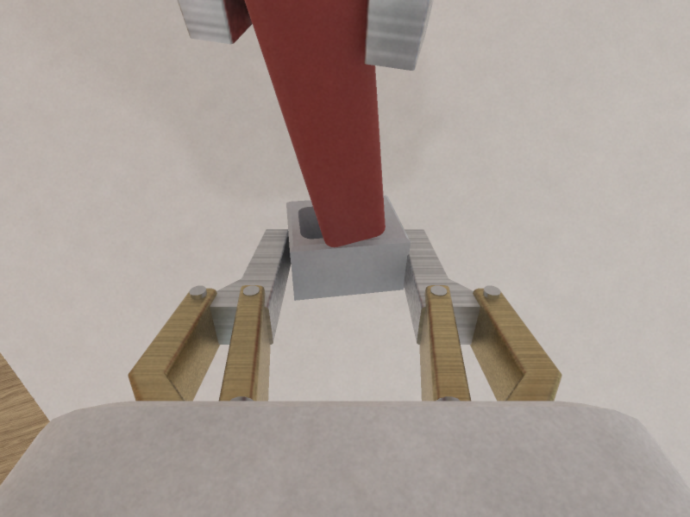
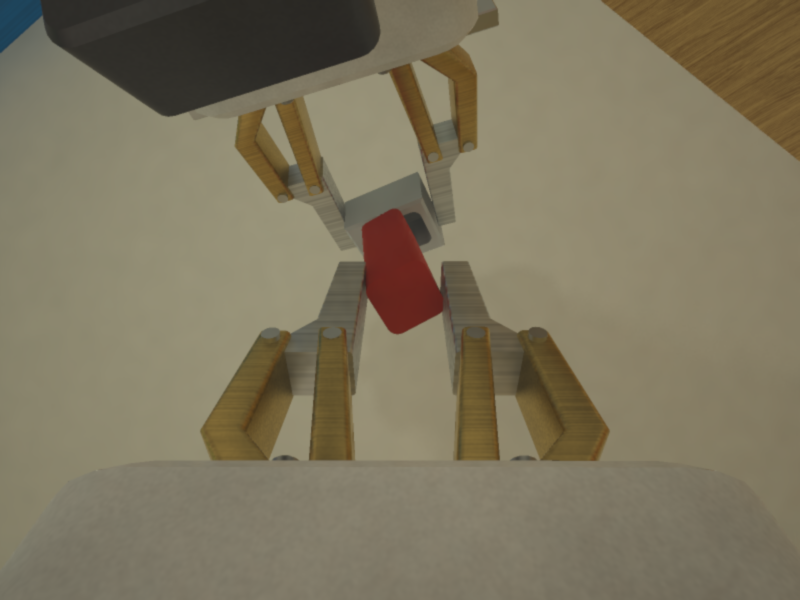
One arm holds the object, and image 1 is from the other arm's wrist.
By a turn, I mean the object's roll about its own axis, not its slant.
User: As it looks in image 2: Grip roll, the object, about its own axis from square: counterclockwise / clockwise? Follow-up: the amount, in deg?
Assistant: Counterclockwise, 28.0°
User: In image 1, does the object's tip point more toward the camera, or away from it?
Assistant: Away
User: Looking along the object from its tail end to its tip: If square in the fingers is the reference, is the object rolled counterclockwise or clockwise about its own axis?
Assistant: Counterclockwise
